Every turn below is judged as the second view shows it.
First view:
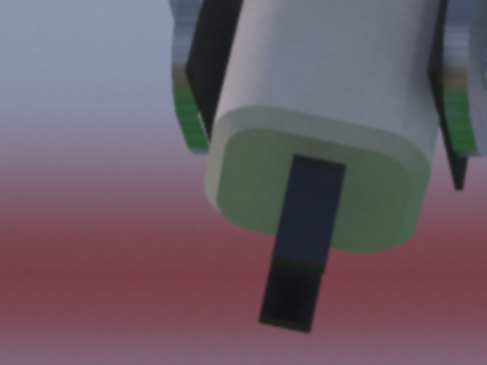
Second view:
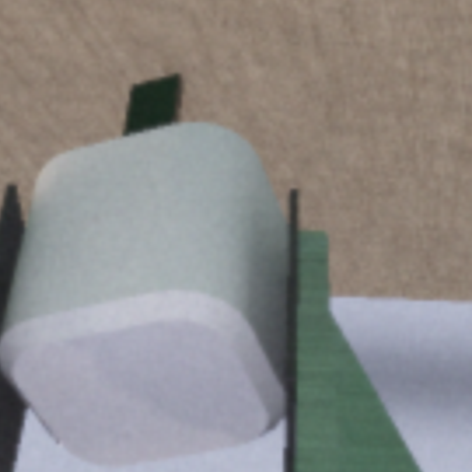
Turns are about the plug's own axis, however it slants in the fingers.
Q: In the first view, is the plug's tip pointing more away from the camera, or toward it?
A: toward
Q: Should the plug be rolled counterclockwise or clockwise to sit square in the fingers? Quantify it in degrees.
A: 18.5 deg clockwise
